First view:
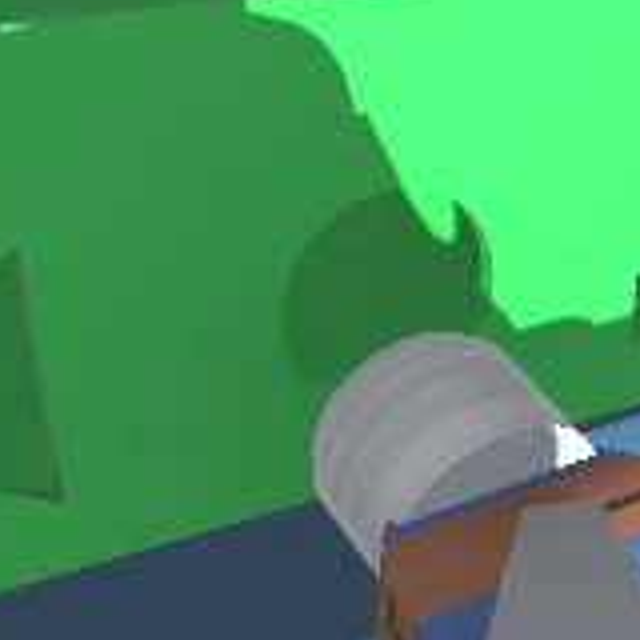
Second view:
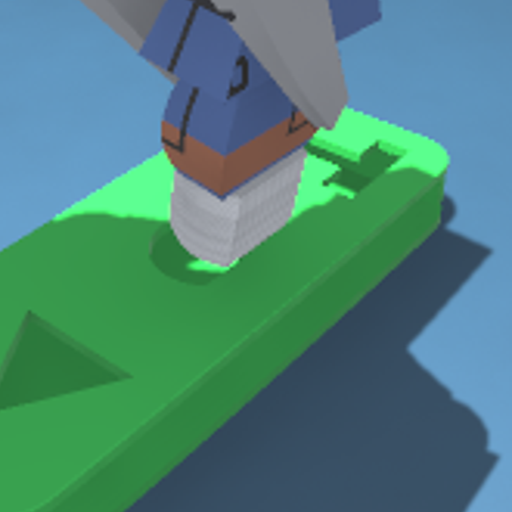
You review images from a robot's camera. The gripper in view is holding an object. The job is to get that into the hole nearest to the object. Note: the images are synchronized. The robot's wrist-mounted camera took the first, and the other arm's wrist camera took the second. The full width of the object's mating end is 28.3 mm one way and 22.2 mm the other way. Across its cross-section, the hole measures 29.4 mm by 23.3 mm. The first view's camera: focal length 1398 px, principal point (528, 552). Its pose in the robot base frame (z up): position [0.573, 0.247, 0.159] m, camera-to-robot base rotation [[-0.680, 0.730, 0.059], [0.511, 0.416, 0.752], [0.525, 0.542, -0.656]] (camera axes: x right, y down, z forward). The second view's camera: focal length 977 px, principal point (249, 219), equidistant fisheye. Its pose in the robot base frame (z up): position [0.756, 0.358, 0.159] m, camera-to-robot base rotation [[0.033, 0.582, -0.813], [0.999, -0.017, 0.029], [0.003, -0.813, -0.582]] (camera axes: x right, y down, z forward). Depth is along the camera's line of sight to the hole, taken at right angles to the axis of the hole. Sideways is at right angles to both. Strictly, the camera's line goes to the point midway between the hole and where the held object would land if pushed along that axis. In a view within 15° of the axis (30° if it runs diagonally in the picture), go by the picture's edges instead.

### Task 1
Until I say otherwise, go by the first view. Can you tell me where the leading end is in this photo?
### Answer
(406, 419)

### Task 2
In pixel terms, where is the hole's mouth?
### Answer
(391, 302)

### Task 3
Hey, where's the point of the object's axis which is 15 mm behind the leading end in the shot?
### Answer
(471, 497)

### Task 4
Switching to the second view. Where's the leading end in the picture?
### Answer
(230, 229)

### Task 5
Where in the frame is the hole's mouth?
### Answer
(210, 246)

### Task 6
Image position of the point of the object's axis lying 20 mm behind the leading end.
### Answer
(244, 157)

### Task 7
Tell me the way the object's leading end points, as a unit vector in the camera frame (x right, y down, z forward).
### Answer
[-0.16, 0.76, 0.63]

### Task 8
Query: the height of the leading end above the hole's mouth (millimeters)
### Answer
11.4 mm

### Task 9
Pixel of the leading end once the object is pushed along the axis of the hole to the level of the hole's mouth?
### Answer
(231, 269)

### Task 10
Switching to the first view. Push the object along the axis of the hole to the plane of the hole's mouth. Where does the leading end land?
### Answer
(364, 376)

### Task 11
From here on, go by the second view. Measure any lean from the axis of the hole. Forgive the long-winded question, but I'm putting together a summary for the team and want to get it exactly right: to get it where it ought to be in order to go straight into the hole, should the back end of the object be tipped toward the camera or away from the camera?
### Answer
Away

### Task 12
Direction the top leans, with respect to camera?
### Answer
Toward the camera.

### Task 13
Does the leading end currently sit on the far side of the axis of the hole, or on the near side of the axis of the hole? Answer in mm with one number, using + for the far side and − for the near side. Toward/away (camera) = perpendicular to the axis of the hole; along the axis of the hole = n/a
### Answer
-9.1

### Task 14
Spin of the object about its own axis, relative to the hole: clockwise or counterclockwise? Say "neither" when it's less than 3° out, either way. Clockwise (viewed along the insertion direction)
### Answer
neither

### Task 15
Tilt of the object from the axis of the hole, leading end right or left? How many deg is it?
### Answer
Left, 9°

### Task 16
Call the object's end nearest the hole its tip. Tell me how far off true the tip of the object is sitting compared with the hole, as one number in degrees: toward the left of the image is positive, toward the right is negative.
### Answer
9°

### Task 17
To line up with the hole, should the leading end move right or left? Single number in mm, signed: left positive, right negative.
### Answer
+4.7
